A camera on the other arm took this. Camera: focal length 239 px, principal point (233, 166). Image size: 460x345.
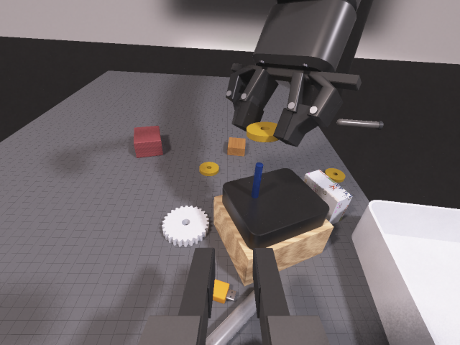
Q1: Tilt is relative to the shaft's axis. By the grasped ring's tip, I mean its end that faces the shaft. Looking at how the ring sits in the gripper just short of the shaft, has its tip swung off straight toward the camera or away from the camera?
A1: Its tip has swung 4° toward the camera.
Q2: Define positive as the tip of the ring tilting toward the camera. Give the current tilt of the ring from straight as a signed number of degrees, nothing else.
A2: 4
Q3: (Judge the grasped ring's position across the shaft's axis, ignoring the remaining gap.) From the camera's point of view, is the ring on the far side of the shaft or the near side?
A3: The far side
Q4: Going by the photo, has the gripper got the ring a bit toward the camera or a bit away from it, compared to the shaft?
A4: A bit away from the camera, 2 mm.
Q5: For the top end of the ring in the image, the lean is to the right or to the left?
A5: left
